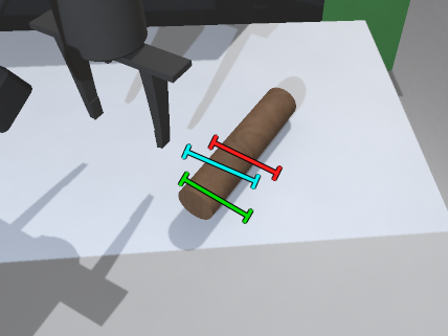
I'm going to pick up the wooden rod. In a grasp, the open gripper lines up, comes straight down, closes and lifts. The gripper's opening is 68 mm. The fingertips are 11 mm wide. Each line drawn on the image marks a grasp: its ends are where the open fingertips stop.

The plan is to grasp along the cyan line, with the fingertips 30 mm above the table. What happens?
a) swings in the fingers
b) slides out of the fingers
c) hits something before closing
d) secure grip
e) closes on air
b
